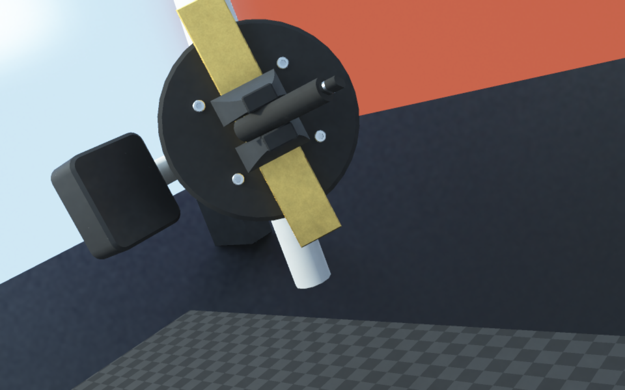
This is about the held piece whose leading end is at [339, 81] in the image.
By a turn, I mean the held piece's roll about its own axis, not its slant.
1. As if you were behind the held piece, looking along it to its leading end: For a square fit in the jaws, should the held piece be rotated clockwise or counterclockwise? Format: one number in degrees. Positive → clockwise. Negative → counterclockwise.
32
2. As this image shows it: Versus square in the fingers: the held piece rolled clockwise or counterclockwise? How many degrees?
Clockwise, 32°
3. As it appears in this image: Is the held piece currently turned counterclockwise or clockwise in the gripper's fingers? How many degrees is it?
Clockwise, 32°
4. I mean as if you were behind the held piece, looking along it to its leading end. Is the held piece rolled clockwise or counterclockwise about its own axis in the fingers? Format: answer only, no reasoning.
Counterclockwise
